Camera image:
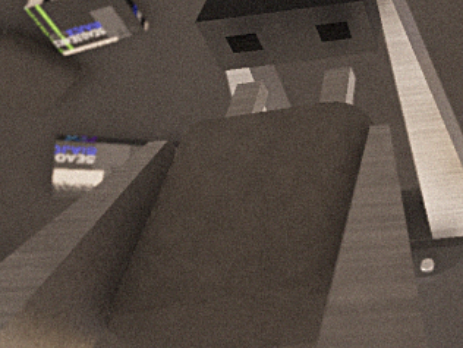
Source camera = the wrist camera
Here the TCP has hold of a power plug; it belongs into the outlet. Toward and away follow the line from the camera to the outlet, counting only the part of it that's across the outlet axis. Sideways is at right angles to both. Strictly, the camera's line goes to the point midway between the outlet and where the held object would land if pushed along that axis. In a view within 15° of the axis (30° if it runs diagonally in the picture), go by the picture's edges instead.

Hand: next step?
Shift the power plug 4 mm left and 8 mm towards the camera. Then guide it straight in.

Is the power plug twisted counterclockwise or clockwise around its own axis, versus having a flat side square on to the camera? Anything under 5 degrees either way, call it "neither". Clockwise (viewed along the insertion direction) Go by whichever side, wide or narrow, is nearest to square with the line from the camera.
Counterclockwise

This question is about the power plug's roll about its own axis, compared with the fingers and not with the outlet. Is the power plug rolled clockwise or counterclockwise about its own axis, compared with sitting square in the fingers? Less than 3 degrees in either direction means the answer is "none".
Counterclockwise

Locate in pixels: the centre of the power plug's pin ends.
[296, 79]

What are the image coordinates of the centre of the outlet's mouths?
[288, 37]

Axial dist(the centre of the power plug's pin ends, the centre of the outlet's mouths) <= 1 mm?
No

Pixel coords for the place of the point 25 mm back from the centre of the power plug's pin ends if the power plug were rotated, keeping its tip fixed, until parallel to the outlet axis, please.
[276, 161]

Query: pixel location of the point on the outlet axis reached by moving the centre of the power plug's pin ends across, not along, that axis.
[285, 51]

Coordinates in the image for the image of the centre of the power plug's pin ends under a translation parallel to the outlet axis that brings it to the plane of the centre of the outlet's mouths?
[300, 66]
